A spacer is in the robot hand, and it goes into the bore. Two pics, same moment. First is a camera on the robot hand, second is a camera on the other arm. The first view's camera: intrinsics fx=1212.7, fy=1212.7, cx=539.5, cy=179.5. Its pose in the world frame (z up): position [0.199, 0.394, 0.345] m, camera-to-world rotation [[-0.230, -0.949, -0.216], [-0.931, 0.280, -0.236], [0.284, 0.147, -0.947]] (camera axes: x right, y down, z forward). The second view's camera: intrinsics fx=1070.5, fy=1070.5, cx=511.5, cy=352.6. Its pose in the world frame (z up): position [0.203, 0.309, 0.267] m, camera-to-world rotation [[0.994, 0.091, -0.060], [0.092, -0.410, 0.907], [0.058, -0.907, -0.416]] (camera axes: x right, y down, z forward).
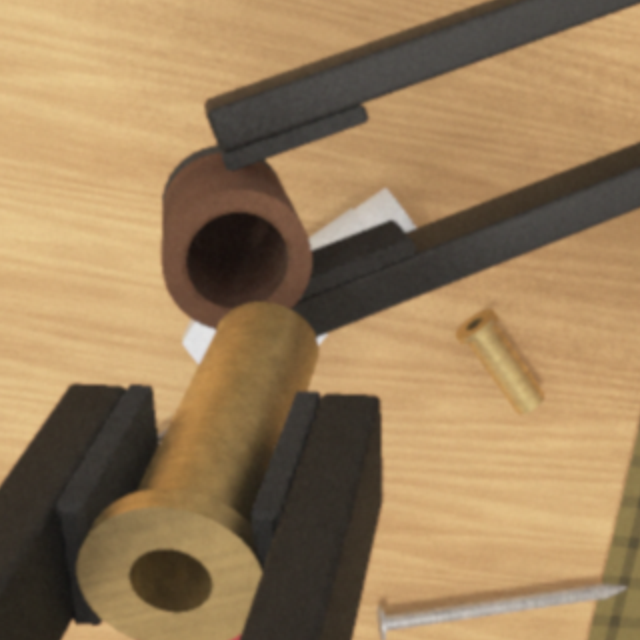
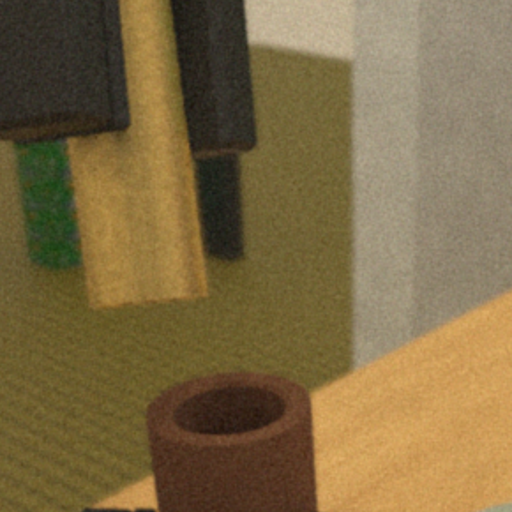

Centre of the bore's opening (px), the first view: [238, 261]
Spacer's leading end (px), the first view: [266, 347]
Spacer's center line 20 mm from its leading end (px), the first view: [211, 481]
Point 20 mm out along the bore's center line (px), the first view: [251, 316]
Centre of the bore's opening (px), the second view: [229, 406]
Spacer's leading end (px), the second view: [150, 301]
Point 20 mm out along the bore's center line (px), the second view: [210, 200]
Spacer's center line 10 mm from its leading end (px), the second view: [135, 190]
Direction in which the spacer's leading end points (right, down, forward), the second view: [0.11, 0.99, 0.05]
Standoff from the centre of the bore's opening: 1.03 cm
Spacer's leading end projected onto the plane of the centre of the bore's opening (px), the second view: [162, 403]
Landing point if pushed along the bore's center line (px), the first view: [258, 317]

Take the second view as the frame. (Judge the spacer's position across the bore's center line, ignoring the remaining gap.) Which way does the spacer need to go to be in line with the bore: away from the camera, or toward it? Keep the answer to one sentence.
It needs to go toward the camera.

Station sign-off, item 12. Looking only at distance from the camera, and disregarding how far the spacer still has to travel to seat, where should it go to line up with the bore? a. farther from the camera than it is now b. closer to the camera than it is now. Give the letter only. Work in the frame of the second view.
b

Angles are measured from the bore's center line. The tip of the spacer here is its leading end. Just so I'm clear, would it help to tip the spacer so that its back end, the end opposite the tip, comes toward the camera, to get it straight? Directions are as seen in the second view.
Yes
